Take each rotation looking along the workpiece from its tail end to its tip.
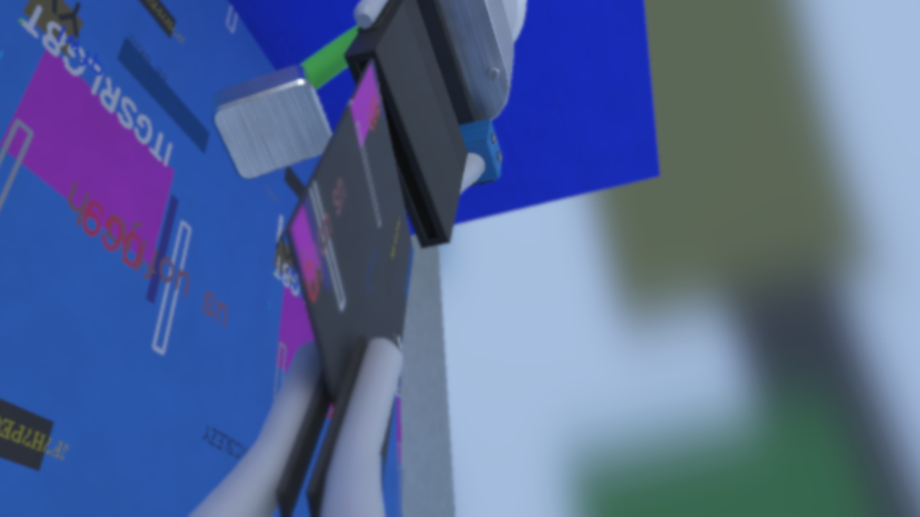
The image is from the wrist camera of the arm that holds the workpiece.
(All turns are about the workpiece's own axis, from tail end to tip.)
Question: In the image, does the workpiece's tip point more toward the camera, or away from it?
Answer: Away
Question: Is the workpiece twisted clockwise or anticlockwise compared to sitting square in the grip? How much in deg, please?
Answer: 8.2° anticlockwise
